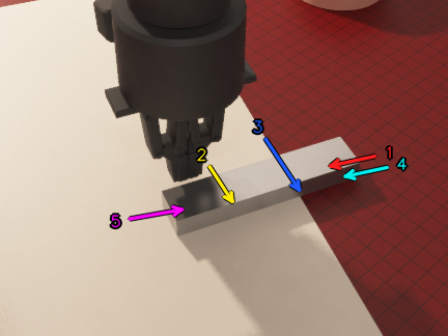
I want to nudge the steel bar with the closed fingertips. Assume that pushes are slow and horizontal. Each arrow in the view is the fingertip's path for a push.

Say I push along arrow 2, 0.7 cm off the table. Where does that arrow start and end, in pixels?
From [209, 166] to [232, 201]

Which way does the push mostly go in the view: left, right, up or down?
down

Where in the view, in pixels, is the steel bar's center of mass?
[262, 184]

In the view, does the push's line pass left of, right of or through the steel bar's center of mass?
Left of it

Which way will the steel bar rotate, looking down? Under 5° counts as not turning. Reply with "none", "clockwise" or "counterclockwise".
counterclockwise
